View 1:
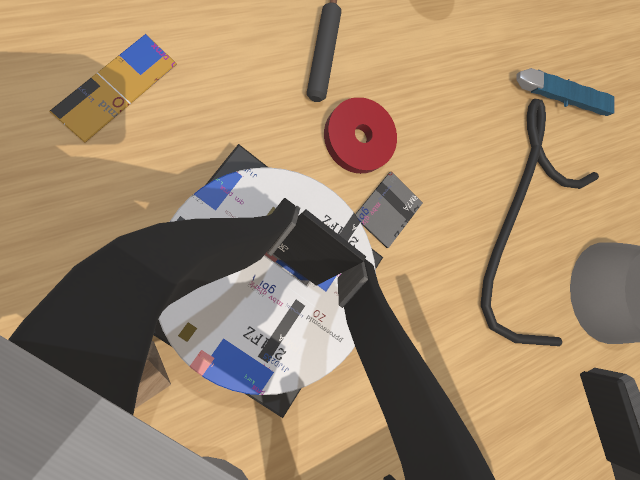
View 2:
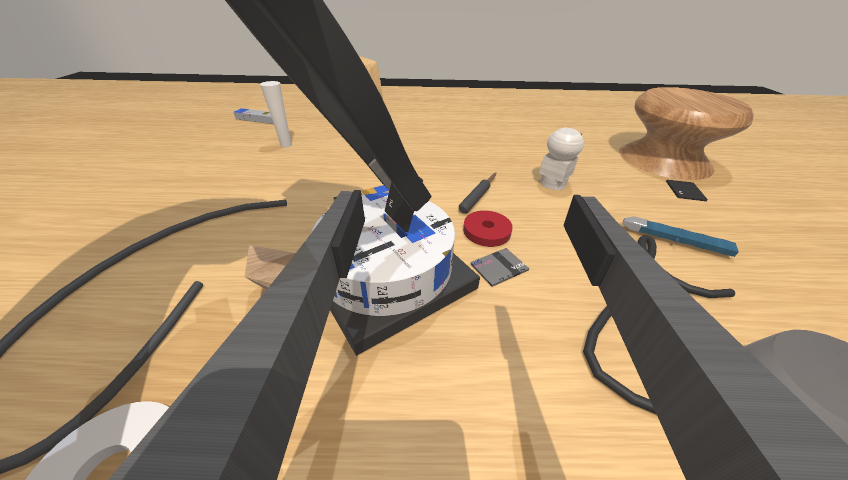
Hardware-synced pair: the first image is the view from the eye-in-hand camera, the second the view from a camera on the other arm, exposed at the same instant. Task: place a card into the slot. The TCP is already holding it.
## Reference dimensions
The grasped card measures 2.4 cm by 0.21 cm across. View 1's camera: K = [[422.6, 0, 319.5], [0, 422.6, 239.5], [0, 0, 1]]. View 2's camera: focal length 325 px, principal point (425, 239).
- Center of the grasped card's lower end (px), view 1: (291, 264)
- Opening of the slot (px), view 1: (282, 261)
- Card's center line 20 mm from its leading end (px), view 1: (317, 247)
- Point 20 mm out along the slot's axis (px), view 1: (296, 258)
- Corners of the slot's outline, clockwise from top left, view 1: (257, 236), (312, 277), (306, 286), (251, 245)
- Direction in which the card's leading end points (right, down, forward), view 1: [-0.47, 0.32, 0.82]
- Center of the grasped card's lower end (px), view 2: (395, 221)
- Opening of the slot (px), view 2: (393, 224)
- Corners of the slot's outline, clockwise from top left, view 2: (379, 215), (385, 213), (407, 235), (401, 237)
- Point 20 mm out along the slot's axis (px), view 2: (391, 196)
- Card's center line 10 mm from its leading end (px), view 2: (399, 206)
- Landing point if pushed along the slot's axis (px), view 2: (396, 227)
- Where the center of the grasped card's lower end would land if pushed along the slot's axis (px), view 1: (288, 265)
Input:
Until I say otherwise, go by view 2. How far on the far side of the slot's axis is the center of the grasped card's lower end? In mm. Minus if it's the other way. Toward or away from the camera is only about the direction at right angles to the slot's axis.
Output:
-2.2
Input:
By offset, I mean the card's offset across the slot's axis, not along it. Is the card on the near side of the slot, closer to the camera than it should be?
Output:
Yes
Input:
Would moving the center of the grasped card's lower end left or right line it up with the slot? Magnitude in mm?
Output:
1.7 mm left
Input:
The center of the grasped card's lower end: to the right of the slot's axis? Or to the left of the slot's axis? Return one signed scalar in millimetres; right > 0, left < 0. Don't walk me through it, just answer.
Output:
+1.7
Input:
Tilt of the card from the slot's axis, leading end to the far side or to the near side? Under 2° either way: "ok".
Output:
Near side
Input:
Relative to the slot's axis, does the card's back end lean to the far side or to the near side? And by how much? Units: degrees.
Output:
8° to the far side
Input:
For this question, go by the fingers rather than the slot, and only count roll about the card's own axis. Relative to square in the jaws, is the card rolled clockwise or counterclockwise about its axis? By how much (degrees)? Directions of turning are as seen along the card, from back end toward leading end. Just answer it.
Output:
1° counterclockwise
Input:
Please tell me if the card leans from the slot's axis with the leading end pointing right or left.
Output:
Left
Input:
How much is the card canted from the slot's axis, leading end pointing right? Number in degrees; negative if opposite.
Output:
-16
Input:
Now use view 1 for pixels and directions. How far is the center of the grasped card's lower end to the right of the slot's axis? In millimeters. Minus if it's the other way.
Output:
+2.5
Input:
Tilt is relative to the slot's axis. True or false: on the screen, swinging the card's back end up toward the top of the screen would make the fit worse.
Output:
True
